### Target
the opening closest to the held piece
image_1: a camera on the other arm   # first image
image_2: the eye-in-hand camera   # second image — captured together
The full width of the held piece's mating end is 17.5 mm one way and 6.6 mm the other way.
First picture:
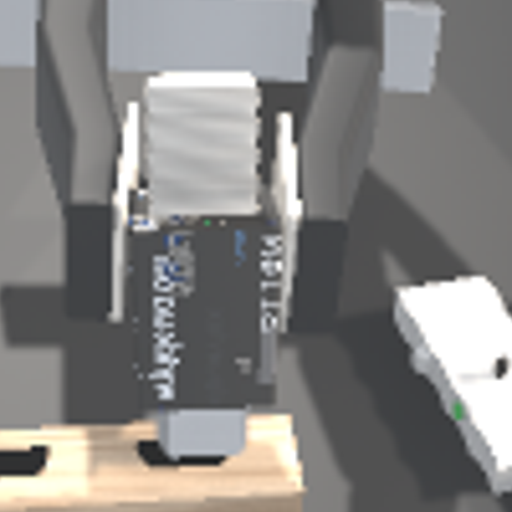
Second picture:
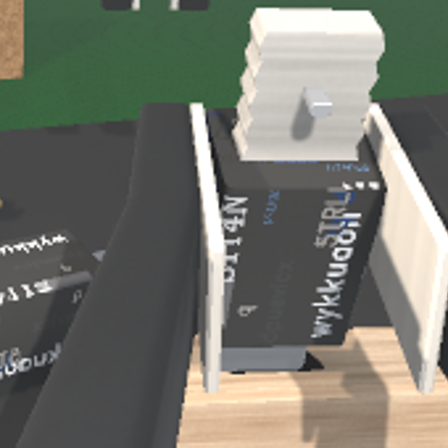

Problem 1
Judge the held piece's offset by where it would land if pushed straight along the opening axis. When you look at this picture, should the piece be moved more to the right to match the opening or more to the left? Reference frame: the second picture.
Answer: right

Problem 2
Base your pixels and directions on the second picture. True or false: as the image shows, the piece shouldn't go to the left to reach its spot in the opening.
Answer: True

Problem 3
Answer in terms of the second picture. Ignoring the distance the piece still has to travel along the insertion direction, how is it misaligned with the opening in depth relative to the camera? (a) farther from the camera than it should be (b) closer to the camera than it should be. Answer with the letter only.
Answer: b

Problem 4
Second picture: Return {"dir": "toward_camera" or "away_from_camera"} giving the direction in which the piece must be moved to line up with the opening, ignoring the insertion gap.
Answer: {"dir": "away_from_camera"}

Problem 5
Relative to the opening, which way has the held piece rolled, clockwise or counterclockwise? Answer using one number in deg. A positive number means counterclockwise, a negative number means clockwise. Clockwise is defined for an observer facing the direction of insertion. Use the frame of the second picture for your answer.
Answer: -1

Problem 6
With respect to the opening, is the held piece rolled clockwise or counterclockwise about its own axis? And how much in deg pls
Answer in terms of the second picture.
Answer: 1° clockwise

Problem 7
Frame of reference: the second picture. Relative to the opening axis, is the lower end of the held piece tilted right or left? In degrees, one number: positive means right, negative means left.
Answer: -5

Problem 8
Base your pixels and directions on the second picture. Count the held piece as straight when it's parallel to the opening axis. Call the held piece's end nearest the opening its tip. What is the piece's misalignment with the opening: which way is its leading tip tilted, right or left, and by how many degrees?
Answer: Left, 5 degrees

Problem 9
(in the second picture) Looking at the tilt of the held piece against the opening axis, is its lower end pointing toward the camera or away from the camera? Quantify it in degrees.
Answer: 14° away

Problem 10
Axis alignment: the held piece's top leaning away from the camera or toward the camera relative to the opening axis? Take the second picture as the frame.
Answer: Toward
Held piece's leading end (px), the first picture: [204, 447]
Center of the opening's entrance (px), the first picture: [184, 452]
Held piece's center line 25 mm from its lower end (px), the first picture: [203, 327]
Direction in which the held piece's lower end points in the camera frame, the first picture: [0.03, 0.84, 0.55]
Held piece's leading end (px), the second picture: [252, 356]
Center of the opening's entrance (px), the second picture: [271, 359]
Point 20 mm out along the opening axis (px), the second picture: [280, 261]
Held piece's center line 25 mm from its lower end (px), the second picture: [272, 255]
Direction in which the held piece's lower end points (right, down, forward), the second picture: [-0.07, 0.87, 0.49]
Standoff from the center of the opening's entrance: 1 mm
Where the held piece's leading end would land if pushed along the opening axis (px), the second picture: [252, 361]
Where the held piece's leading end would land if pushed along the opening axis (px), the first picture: [204, 450]

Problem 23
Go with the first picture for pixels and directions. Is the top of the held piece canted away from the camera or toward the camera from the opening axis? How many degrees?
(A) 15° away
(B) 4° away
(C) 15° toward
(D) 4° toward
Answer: A
